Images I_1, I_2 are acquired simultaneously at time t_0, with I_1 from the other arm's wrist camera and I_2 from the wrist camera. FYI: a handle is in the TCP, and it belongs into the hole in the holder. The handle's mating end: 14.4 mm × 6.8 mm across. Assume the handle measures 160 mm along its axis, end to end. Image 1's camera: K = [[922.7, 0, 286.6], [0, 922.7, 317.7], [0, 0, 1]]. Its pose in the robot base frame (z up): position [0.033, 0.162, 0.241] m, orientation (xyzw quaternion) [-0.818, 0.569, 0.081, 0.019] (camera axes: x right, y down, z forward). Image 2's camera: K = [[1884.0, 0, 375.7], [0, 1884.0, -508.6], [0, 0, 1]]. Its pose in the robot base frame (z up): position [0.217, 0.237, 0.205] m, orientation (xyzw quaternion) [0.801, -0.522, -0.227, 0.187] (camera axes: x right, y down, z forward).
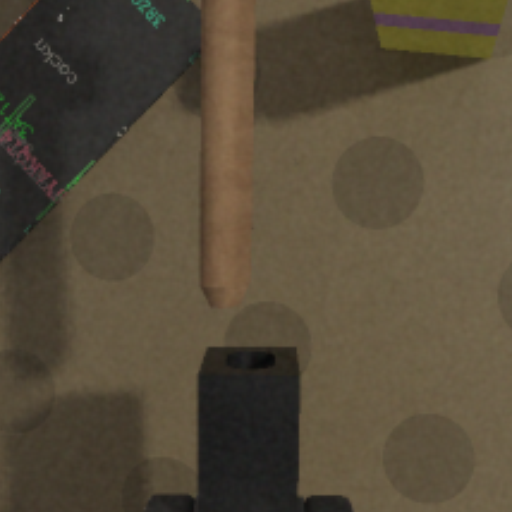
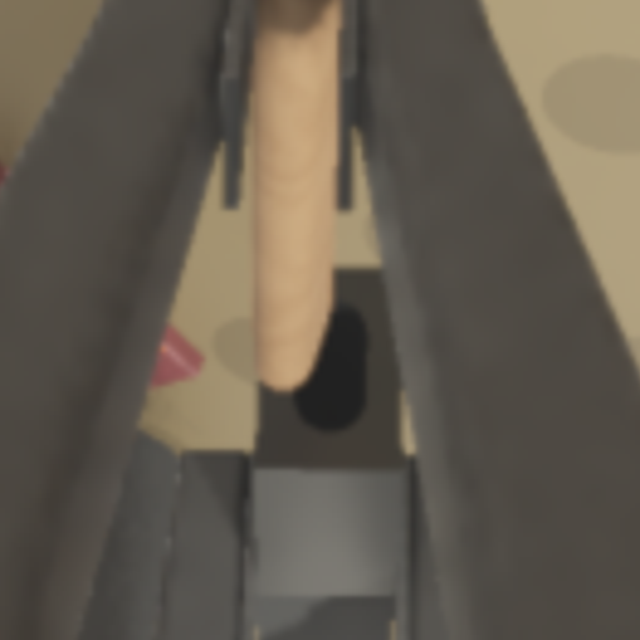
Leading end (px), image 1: (225, 304)
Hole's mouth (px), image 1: (250, 359)
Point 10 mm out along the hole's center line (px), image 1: (251, 307)
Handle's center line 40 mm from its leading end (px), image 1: (228, 78)
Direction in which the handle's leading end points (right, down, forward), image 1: [-0.02, 0.99, 0.15]
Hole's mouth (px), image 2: (331, 364)
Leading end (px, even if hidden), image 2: (292, 345)
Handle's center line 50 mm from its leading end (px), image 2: (296, 99)
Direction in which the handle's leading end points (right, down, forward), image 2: [-0.04, 0.78, 0.62]
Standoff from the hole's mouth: 10.8 mm
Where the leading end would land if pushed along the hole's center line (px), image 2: (292, 389)
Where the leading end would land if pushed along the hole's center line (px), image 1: (225, 363)

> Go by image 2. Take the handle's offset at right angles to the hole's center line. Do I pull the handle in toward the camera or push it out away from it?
Push it out away from the camera, 3.2 mm.

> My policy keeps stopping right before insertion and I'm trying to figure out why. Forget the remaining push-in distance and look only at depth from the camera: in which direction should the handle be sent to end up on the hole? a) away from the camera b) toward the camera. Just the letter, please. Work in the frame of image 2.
a

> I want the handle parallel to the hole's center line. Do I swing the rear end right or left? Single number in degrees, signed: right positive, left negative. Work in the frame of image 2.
0

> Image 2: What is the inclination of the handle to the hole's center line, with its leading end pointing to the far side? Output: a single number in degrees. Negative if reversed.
0

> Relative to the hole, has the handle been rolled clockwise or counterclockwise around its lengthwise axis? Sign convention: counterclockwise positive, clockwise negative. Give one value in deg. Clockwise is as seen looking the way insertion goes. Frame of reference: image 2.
-16

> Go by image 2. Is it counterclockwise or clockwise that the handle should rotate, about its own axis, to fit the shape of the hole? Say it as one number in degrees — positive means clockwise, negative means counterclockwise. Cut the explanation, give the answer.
-16
